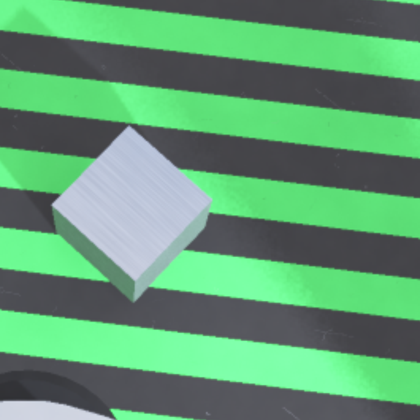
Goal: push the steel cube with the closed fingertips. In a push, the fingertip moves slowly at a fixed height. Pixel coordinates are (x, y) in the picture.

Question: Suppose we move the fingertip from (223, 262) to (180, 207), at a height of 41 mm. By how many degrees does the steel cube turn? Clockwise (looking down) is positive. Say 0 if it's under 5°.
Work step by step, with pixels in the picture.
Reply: In the picture, it goes mostly up.
The center of mass is at (131, 216). Projected to the push's height, it's at (131, 209).
The push's line passes right of the center of mass.
Pushing up, right of the center of mass, turns it counterclockwise.
Answer: -13
